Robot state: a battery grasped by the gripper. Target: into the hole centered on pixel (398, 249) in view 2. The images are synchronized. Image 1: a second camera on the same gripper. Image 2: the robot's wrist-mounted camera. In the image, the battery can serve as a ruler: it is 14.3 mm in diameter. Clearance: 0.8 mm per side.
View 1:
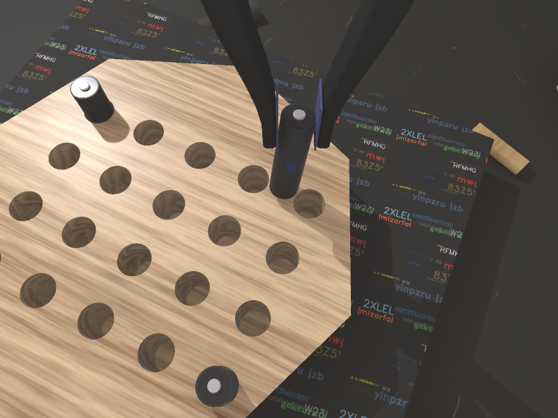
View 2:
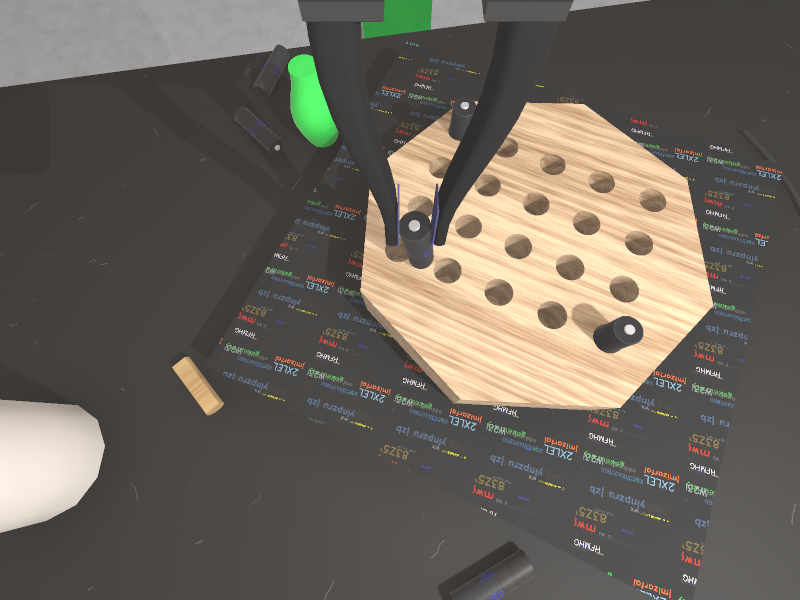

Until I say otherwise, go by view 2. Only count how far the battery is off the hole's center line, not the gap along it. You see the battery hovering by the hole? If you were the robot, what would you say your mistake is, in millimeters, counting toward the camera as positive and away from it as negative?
+6.5 mm
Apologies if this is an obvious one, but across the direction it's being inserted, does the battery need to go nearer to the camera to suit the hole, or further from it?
further
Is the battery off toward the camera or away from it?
toward
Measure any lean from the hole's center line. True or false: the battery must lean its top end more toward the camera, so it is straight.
False
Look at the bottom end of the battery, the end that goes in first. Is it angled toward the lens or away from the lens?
away
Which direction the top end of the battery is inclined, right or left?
It is inclined to the left.
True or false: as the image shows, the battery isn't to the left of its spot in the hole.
True
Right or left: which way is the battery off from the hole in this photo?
It's off to the right.
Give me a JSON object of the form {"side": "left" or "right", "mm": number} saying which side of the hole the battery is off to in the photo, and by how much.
{"side": "right", "mm": 12.8}
